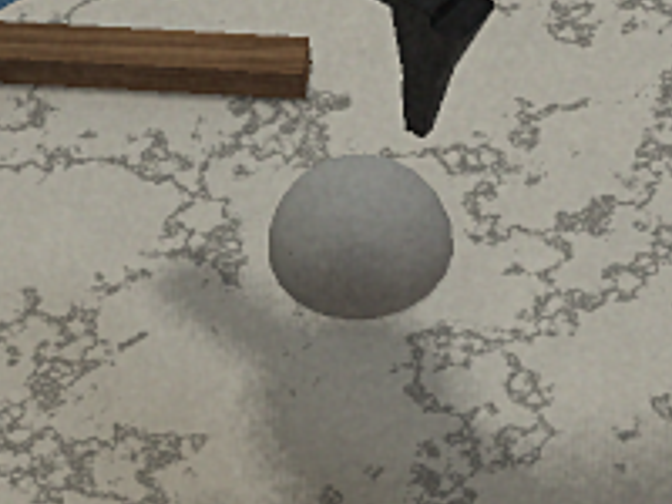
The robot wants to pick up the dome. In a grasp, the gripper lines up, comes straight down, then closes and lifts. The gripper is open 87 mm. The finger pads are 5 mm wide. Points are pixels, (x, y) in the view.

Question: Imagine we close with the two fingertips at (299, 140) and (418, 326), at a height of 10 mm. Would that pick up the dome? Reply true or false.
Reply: true
